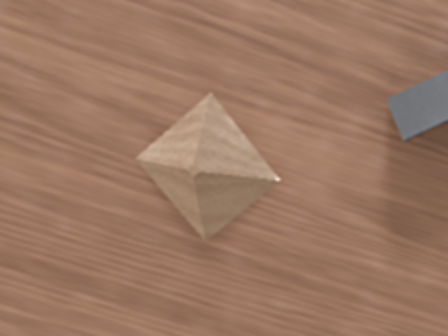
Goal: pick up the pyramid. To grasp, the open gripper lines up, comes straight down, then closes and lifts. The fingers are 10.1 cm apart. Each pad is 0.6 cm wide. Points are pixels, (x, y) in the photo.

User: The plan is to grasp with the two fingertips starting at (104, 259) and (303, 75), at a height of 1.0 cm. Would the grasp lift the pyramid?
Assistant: No
